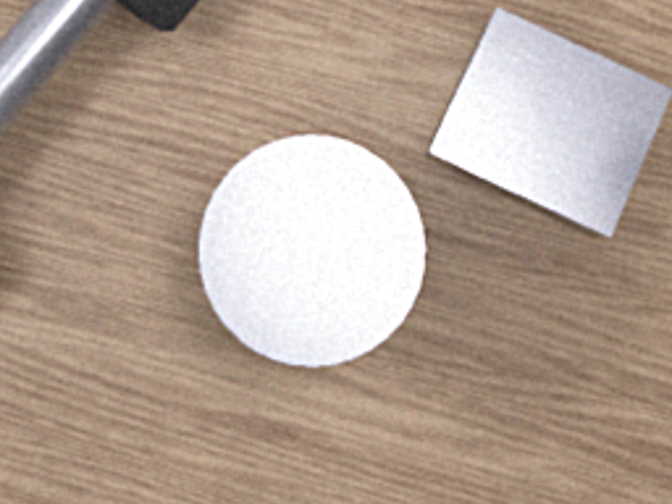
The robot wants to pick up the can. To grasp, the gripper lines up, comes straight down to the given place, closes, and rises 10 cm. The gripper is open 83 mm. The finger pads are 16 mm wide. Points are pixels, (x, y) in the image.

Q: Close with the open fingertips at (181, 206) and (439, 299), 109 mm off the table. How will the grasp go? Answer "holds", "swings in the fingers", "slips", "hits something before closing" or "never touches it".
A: holds
